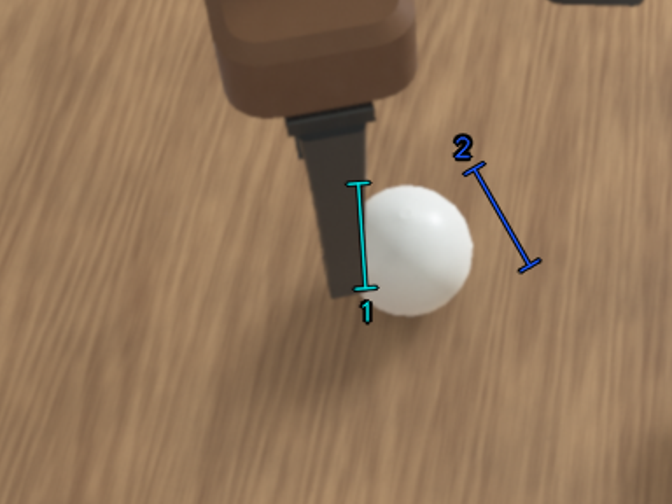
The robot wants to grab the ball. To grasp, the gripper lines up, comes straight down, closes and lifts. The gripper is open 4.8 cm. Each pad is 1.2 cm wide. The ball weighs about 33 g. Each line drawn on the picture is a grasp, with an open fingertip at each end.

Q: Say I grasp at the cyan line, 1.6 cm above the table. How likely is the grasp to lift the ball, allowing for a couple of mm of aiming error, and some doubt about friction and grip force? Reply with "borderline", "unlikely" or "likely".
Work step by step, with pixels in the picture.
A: Open fingertips: (358, 183) and (365, 288)
Way in: a finger hits the ball at (378, 250).
Answer: unlikely
